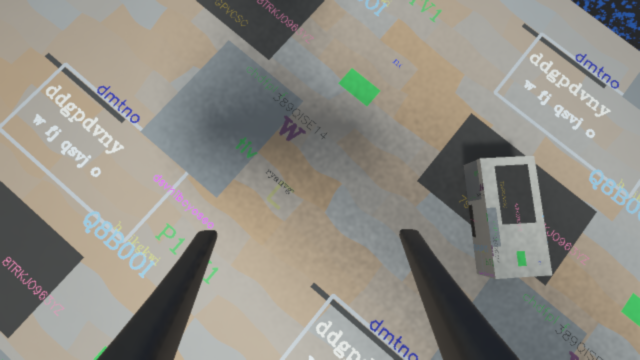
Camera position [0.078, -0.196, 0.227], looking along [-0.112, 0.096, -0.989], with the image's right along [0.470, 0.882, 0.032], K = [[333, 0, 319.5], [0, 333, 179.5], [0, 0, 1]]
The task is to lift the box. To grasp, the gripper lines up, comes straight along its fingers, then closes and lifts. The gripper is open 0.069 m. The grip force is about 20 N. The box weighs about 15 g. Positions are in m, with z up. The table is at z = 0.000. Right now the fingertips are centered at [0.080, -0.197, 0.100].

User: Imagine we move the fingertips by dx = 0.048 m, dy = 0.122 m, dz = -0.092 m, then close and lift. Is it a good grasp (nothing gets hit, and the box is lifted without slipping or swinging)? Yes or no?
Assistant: Yes

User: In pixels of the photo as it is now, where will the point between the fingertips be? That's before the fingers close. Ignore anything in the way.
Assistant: [502, 208]

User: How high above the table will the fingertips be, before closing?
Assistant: 0.008 m

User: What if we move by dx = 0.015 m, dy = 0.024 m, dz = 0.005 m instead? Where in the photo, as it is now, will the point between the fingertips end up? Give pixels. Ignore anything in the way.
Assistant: [386, 239]

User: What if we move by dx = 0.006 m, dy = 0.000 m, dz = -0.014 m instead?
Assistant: [315, 245]
